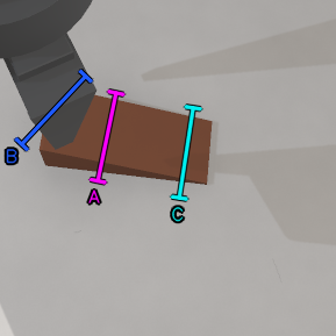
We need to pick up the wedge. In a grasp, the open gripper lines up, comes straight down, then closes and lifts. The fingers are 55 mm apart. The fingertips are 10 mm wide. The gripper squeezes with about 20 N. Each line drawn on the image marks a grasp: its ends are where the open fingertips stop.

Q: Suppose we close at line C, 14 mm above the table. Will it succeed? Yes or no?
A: No
